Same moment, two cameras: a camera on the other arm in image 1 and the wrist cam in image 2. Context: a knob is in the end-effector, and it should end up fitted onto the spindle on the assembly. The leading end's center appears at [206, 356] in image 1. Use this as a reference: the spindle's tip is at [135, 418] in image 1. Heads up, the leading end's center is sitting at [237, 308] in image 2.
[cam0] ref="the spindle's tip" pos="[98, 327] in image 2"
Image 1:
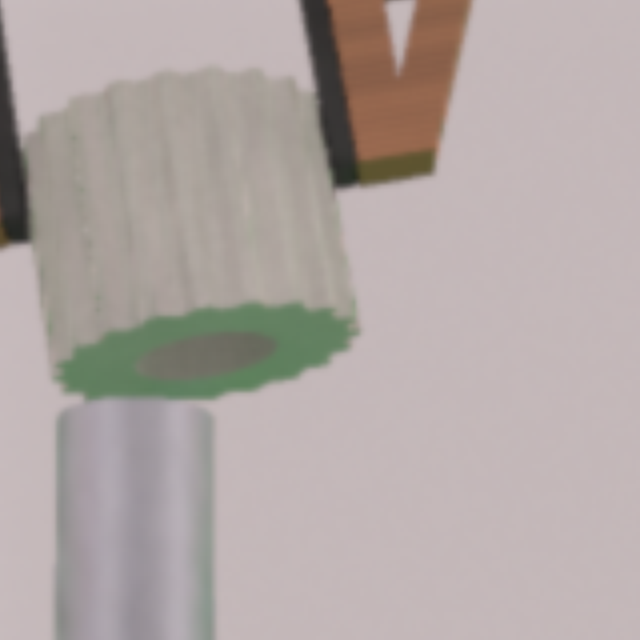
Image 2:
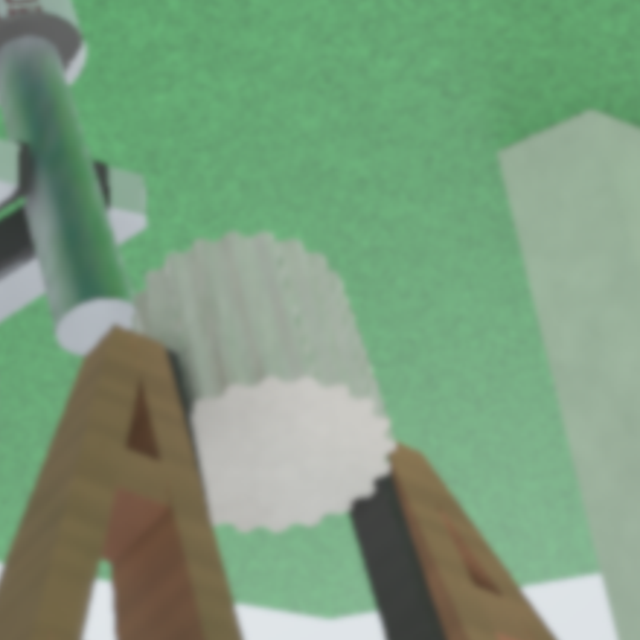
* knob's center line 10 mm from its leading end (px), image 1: [181, 203]
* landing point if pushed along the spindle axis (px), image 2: [209, 237]

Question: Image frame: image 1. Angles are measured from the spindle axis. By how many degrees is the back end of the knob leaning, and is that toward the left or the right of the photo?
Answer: 8.5°, toward the left.
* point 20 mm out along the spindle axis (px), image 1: [136, 75]

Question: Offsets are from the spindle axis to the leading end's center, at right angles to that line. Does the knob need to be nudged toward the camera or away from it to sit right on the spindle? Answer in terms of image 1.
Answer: Toward it
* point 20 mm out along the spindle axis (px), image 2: [154, 527]
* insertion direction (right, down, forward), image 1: [0.00, 0.96, -0.29]
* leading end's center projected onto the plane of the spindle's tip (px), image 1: [207, 484]

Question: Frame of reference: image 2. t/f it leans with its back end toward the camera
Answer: true

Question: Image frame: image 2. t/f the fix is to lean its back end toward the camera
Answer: false
